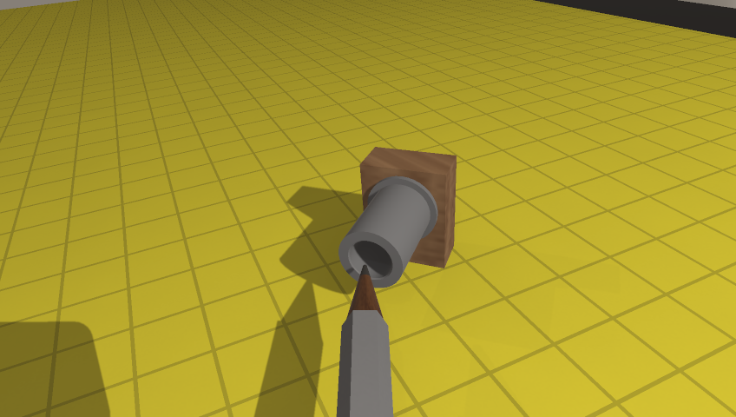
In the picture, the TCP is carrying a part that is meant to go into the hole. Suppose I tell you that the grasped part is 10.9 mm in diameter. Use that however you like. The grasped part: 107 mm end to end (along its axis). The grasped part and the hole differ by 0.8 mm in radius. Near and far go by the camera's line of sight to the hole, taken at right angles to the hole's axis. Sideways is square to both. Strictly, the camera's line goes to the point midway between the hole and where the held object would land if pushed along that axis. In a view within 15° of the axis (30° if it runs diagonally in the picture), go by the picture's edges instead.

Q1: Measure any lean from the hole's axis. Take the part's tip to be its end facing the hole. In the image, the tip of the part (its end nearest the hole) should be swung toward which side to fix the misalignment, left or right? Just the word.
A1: right
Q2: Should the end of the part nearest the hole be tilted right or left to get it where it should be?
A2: right
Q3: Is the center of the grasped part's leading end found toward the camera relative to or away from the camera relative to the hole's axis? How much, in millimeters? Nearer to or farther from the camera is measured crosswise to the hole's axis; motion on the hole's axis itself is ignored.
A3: away, 0.3 mm
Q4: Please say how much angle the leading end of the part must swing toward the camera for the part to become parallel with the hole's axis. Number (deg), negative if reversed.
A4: 12
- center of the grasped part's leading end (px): (364, 266)
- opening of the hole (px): (370, 260)
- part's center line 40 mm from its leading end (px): (364, 382)
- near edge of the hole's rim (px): (379, 246)
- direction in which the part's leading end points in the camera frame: [0.00, -0.49, 0.87]
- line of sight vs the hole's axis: 43°
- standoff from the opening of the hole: 2.6 mm
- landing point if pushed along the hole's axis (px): (368, 260)
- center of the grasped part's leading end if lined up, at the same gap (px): (366, 266)
